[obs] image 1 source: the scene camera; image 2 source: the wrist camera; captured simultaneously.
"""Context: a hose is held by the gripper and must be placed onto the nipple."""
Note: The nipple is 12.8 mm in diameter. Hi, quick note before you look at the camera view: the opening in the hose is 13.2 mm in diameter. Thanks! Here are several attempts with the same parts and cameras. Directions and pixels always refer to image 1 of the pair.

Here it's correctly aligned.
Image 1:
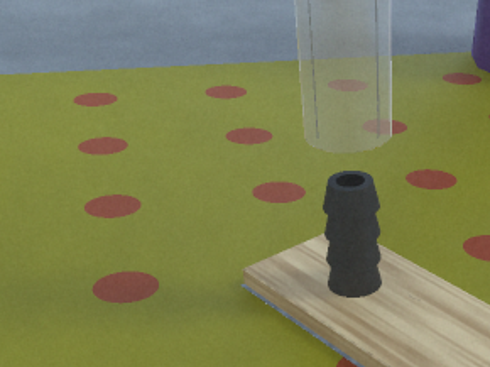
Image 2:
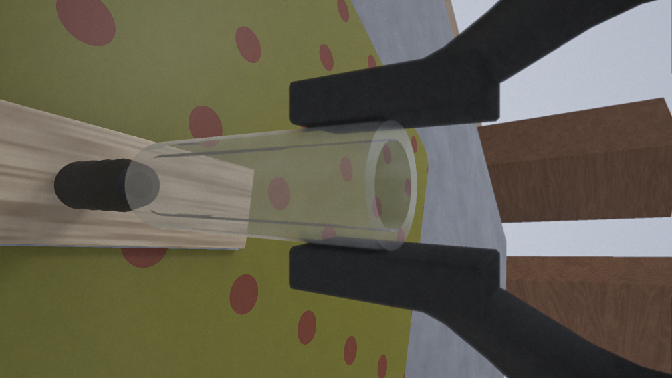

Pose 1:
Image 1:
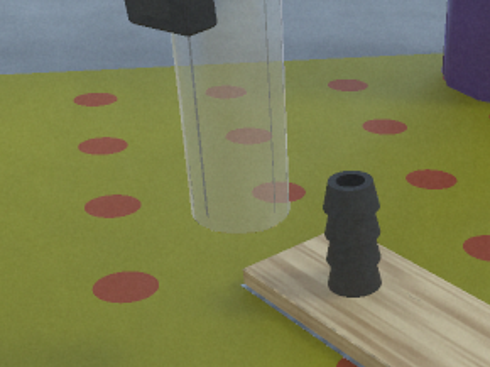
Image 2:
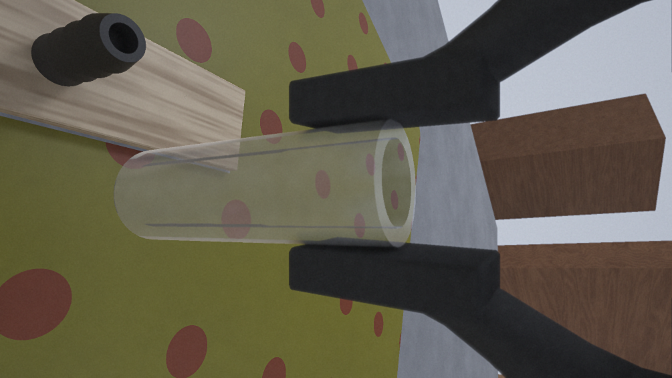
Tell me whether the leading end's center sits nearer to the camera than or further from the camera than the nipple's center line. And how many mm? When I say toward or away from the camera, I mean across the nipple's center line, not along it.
25 mm nearer
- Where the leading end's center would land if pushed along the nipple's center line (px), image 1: (245, 245)

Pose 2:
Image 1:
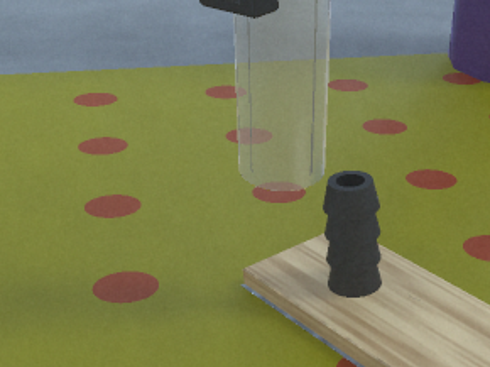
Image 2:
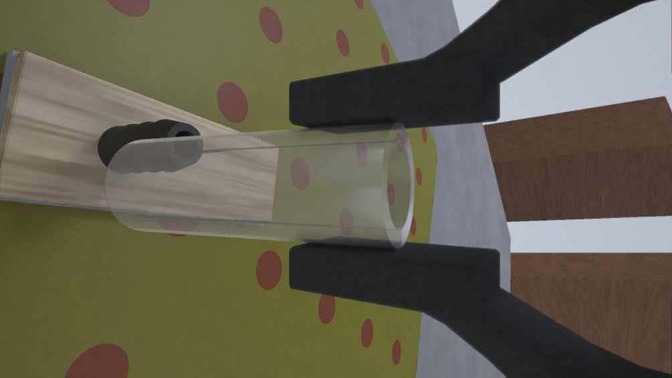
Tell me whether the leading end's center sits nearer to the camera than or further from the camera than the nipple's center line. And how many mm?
1 mm further
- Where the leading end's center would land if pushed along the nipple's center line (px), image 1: (283, 182)

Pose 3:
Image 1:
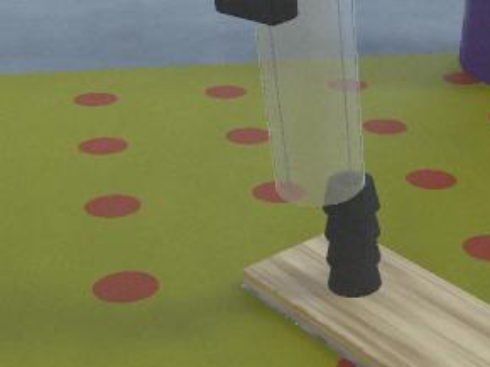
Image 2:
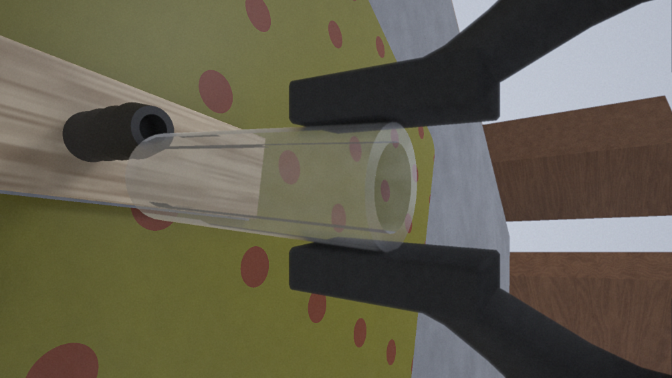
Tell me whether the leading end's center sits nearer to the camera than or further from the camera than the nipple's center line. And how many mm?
8 mm nearer
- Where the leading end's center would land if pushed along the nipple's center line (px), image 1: (321, 199)

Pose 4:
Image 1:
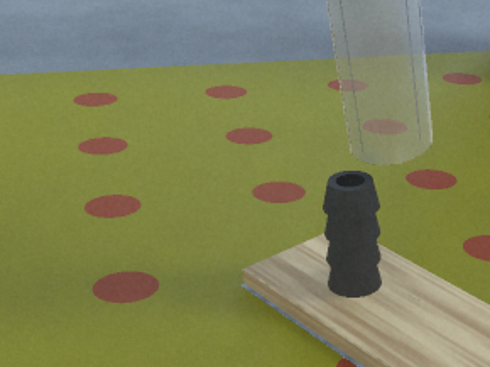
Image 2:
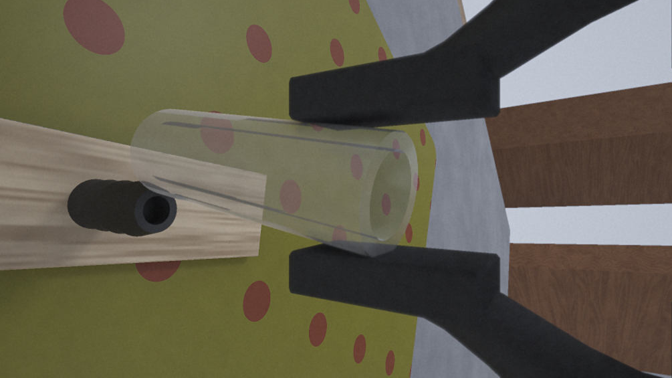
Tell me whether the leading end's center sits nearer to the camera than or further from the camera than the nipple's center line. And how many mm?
9 mm further
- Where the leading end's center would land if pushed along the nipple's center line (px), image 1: (391, 161)
